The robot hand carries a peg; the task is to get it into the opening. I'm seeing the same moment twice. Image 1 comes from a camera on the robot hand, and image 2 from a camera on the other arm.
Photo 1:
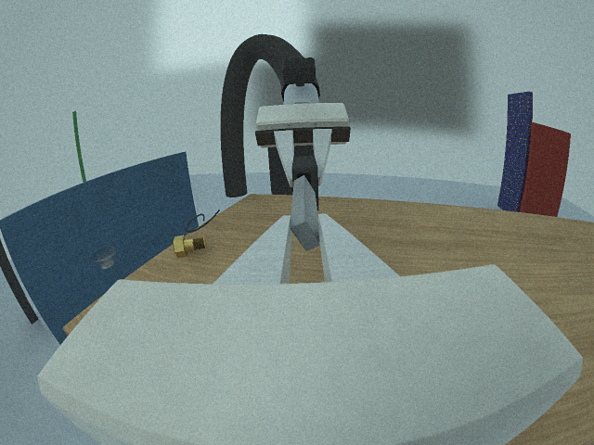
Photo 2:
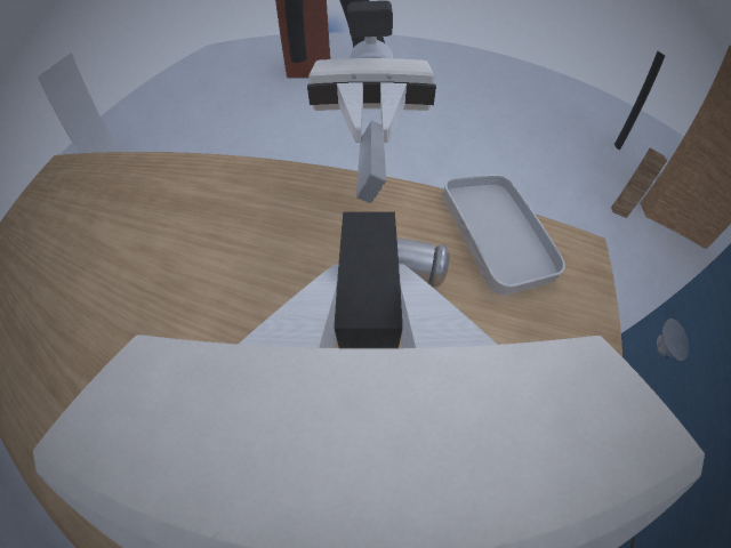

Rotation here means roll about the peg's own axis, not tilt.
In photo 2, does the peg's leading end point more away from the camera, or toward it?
toward
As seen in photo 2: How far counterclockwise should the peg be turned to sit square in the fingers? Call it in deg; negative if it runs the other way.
28
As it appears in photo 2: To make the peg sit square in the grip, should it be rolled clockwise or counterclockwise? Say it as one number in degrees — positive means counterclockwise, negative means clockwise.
28
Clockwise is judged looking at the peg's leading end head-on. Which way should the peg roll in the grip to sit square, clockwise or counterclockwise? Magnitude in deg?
counterclockwise, 28°
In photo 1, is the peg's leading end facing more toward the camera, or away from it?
away
